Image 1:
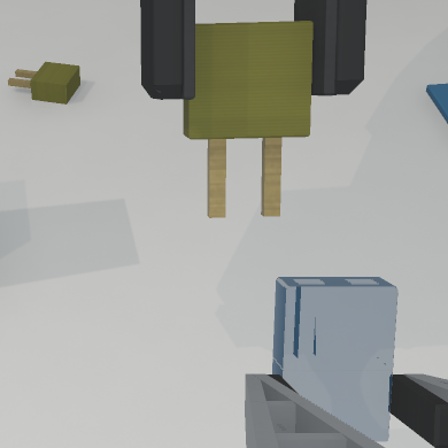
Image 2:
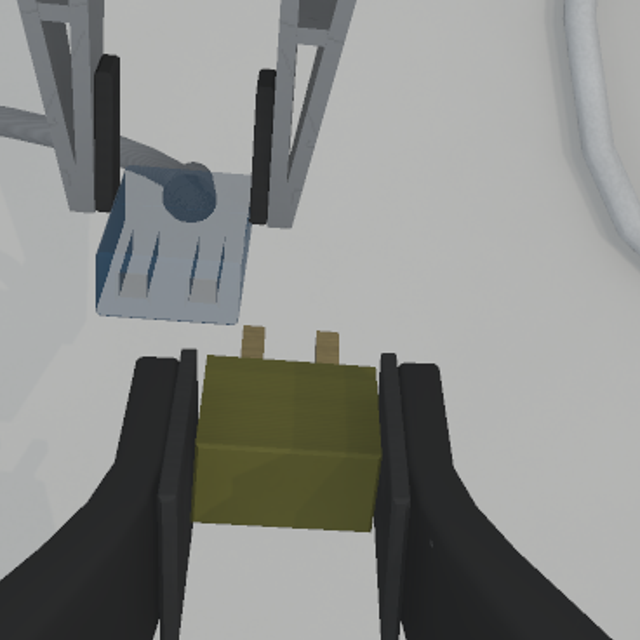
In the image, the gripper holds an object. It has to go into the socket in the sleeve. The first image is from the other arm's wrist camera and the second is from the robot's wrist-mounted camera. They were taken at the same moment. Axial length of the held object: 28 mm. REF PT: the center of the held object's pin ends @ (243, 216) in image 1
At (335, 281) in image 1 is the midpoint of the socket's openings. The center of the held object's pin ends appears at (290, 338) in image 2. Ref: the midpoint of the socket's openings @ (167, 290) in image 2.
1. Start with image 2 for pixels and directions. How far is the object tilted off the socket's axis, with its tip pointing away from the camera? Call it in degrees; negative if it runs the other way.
1
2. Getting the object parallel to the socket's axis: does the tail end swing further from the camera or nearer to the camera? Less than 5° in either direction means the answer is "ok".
ok
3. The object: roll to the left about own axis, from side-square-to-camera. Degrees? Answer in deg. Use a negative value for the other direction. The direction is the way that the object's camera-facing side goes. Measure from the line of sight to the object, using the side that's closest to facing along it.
-3
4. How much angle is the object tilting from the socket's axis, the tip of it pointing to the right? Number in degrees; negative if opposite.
-1
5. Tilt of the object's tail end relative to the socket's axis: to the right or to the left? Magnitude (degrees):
Right, 1°
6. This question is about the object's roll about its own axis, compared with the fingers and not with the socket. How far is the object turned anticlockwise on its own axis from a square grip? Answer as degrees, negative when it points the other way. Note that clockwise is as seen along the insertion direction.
-3
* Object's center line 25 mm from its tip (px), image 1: (245, 42)
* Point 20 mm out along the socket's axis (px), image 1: (342, 148)
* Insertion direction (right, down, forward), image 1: [0.00, 0.98, 0.18]
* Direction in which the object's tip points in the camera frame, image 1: [0.03, 0.98, 0.21]
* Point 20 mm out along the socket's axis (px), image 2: (144, 388)
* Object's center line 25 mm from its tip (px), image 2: (285, 474)
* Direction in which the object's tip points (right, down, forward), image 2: [-0.08, -0.46, 0.88]
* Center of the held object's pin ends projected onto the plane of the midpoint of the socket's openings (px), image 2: (294, 291)
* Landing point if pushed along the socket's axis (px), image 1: (241, 283)
